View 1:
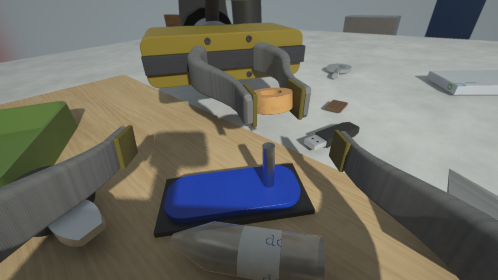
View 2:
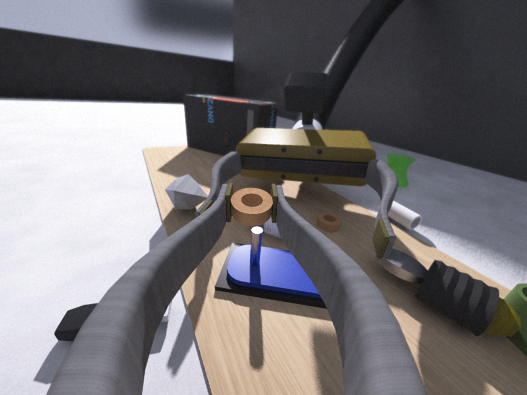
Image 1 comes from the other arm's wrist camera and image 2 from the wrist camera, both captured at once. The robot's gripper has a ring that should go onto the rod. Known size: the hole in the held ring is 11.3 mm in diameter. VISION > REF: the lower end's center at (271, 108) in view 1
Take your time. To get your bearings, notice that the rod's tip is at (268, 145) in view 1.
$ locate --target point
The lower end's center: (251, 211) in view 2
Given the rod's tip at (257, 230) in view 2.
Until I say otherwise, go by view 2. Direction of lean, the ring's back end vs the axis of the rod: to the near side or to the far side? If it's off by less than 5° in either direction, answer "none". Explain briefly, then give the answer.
If it were straight, the ring would be seen about 58° from end-on
It's seen about 48° from end-on
Its back end leans 58 - 48 = 10° to the near side, so its lower end points to the far side
Final answer: near side
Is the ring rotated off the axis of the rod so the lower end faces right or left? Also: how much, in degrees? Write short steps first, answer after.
Lower end at (251, 211)
10 mm back along its center line: (252, 197)
If it were straight, that would be at (252, 195)
The difference has a component of 0.0 px left
At about 1.92 px/mm, that's 0.0 / 1.92 = 0.0 mm
Its back end leans asin(0.0 / 10) = 0° that way
Final answer: 0°
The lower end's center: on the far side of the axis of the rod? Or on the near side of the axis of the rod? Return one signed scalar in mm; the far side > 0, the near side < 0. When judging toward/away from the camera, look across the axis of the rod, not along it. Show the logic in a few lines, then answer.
View 2: lower end at (251, 211), rod at (257, 230)
View 1: lower end at (271, 108), rod at (268, 145)
Let g be the gap along the axis, d the offset away from view 2's camera, and s the offset to the right in view 2
s ≈ -4.0 mm
In view 2 it looks 9.6 mm out along the axis: 0.8 g + 0.6 d + 0.01 s = 9.6
In view 1 it looks 19.4 mm out along the axis: 0.83 g - 0.53 d - 0.19 s = 19.4
Solving: g = 17.7 mm, d = -7.5 mm
Final answer: -7.5
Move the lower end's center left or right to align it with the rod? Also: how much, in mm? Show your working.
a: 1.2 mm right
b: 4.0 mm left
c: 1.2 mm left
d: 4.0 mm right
Lower end at (251, 211), rod at (257, 230)
Gap along the axis ≈ 17.8 mm
Pushed straight on, it lands at (249, 237)
Its miss has a component of 6.7 px left
Scale that way ≈ 1.66 px/mm
Offset = 6.7 / 1.66 = 4.0 mm
Final answer: d
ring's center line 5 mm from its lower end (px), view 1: (270, 98)
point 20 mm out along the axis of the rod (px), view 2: (259, 202)
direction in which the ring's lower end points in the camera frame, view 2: [-0.08, 0.80, 0.60]
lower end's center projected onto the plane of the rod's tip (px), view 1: (270, 137)
